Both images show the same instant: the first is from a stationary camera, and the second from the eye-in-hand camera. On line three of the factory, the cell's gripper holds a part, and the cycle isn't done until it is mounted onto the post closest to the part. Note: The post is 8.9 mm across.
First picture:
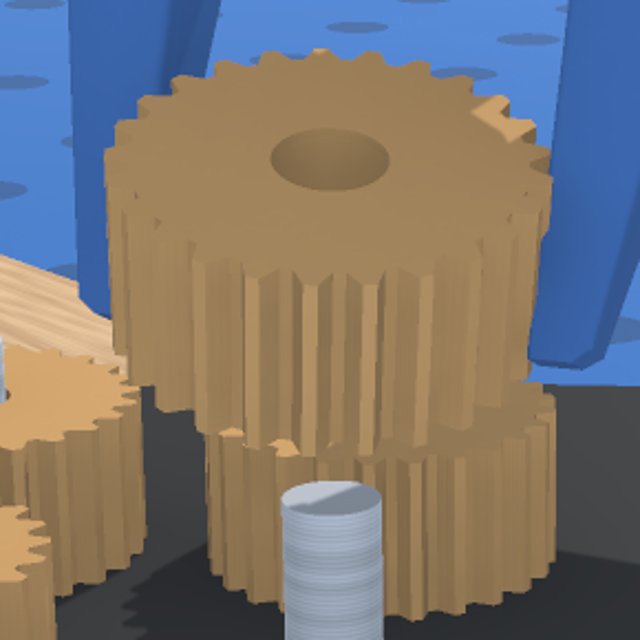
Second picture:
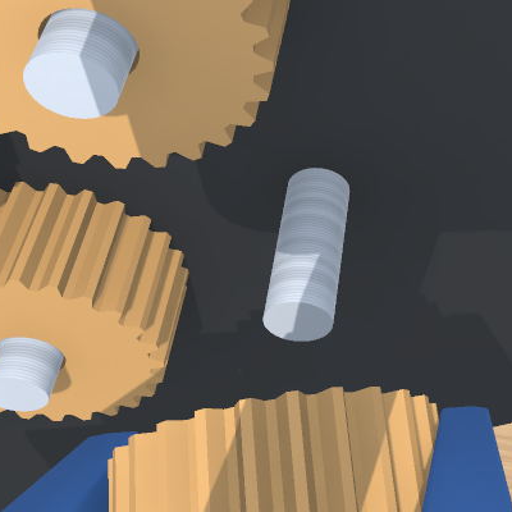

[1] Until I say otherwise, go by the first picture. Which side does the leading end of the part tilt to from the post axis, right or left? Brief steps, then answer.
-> Leading end at (327, 324)
10 mm back along its center line: (329, 229)
If it were straight, that would be at (325, 213)
The difference has a component of 3.4 px right
At about 11.72 px/mm, that's 3.4 / 11.72 = 0.3 mm
Its tail end leans asin(0.3 / 10) = 2° that way, so its leading end points left
=> left
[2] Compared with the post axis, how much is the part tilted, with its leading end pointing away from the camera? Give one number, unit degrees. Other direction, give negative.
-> 19
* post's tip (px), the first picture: (331, 497)
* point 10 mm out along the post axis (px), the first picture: (329, 391)
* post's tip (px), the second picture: (298, 322)
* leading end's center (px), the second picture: (280, 438)
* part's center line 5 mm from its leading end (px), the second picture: (284, 481)
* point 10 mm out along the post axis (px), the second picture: (287, 391)
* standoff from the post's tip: 16.2 mm
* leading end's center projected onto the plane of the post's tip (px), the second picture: (298, 323)
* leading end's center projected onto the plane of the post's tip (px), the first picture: (331, 498)
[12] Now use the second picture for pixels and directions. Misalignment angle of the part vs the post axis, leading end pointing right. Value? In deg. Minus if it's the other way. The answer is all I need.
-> -13
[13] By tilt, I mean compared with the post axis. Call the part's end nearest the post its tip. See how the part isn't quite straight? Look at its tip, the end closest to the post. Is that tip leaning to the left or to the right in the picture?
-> Left
